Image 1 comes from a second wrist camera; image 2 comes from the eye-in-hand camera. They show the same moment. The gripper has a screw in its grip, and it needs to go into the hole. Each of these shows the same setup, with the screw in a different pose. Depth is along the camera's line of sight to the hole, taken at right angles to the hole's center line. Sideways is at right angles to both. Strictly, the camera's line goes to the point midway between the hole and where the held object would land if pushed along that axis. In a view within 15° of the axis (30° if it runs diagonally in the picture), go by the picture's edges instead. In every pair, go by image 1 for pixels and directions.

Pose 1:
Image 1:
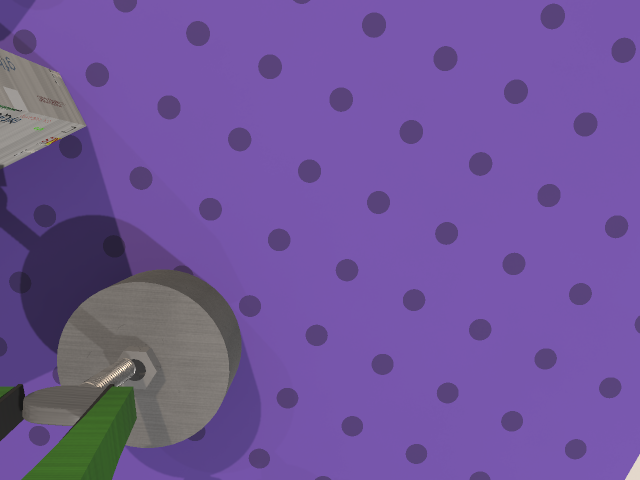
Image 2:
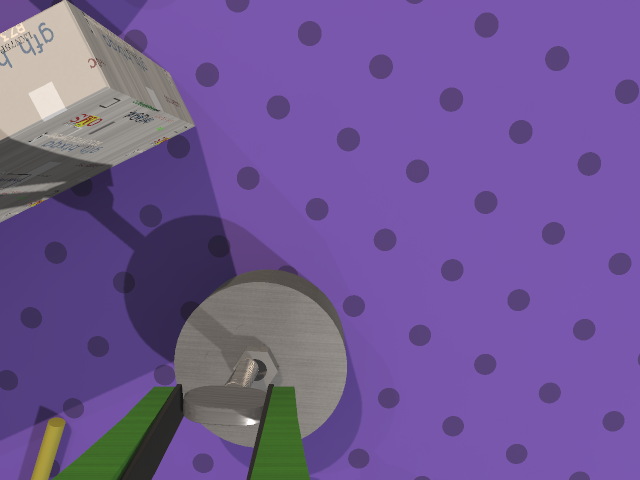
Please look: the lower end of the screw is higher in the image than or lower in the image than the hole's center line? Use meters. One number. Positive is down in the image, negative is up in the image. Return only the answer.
-0.0027
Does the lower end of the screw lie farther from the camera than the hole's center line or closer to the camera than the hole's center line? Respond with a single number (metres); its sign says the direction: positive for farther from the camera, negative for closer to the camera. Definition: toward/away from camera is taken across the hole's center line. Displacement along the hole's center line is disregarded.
+0.0005
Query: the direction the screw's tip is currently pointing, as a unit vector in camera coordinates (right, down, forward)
[0.01, -0.01, 1.00]

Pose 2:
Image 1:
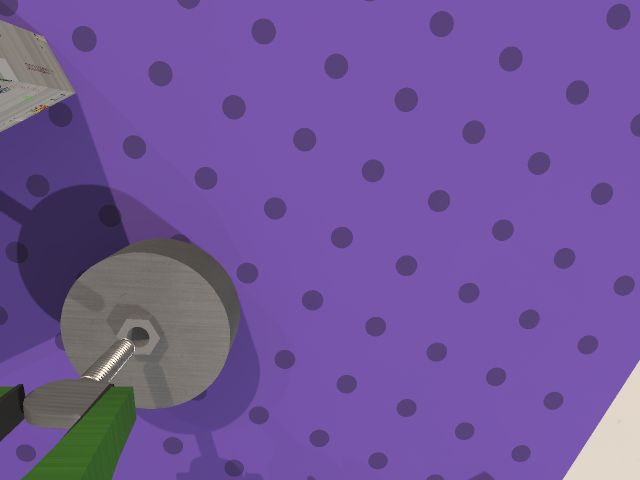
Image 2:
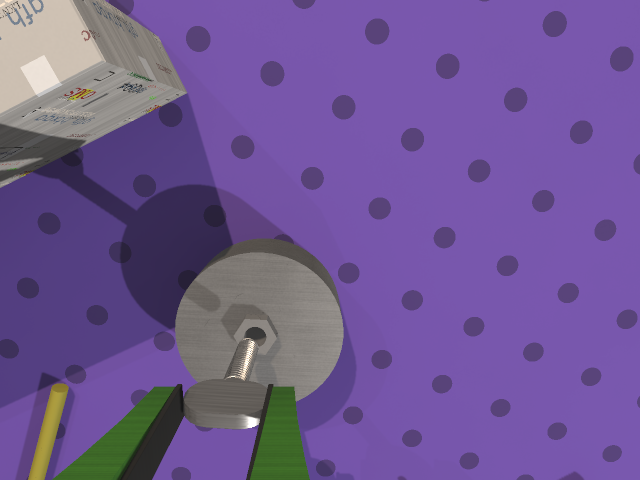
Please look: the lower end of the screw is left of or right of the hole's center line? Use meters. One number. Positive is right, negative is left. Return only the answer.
-0.0011
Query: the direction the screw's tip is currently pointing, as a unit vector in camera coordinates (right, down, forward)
[0.02, -0.23, 0.97]

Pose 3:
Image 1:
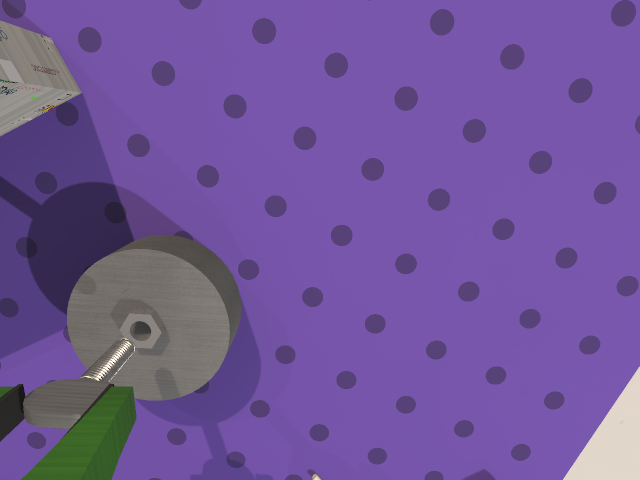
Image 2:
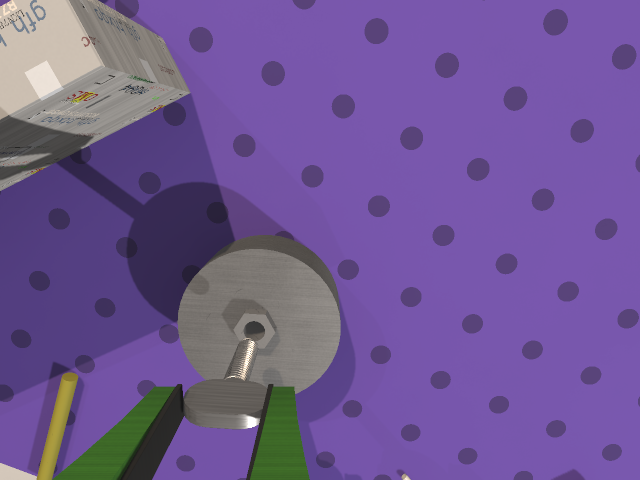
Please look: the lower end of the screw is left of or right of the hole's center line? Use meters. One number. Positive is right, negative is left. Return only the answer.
0.0000
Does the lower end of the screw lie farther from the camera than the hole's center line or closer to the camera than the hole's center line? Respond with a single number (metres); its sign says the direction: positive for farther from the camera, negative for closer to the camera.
0.0000
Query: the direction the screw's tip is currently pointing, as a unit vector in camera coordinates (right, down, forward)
[0.02, -0.23, 0.97]

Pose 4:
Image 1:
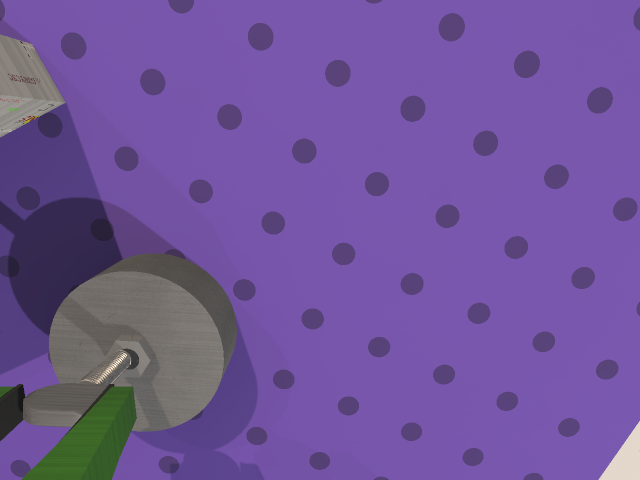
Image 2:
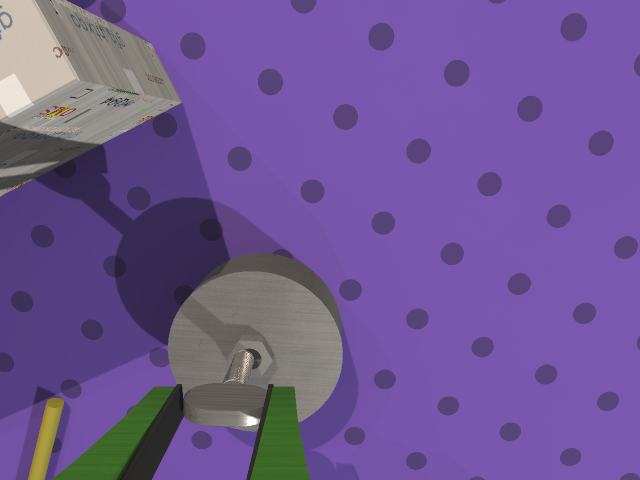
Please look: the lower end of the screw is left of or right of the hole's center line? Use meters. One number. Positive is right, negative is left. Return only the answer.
-0.0017
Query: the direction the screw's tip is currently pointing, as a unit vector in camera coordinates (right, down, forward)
[-0.03, -0.10, 0.99]

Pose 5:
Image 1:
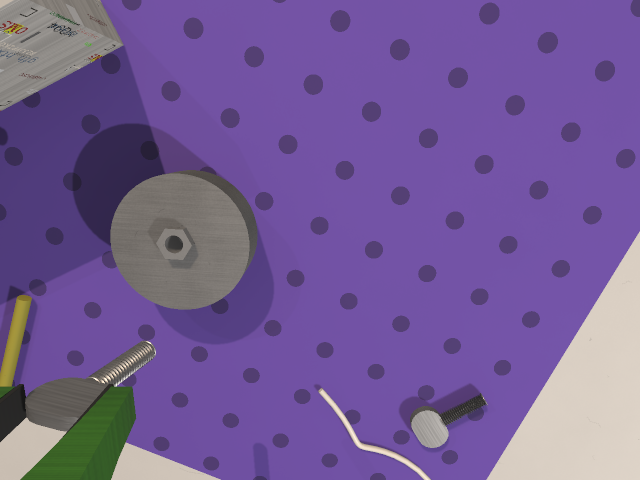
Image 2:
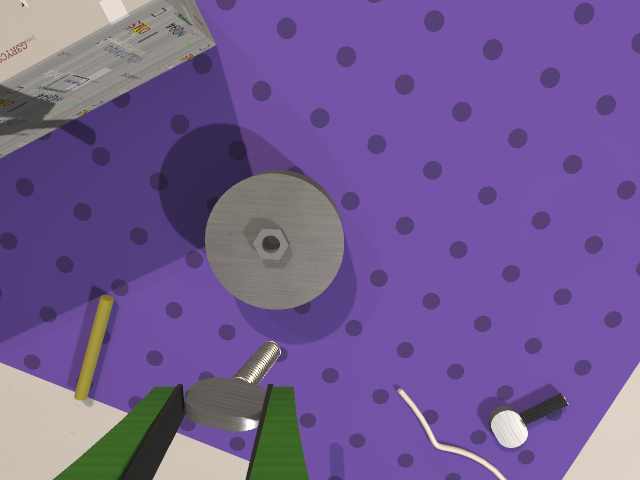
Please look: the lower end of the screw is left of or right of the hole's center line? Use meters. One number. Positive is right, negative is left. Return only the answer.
+0.0061
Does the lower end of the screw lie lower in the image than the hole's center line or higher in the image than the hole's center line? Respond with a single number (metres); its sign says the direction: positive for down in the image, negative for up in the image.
+0.0276
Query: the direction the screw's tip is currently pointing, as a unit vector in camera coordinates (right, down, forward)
[0.26, -0.21, 0.94]

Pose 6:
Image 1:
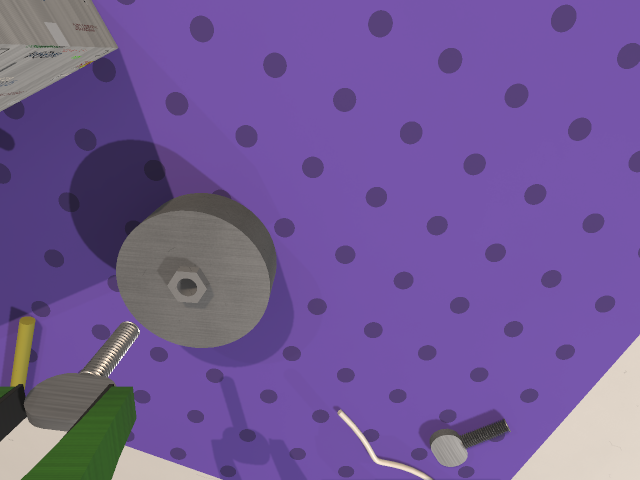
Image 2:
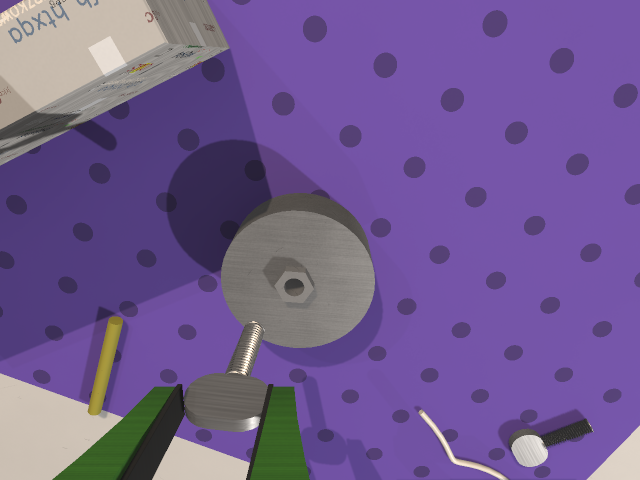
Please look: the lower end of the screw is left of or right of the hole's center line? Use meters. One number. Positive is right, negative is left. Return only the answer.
-0.0090
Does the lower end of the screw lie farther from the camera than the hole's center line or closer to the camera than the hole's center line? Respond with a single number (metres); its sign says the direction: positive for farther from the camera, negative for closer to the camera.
+0.0083
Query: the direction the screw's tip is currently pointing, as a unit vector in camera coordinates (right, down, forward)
[0.09, -0.41, 0.91]
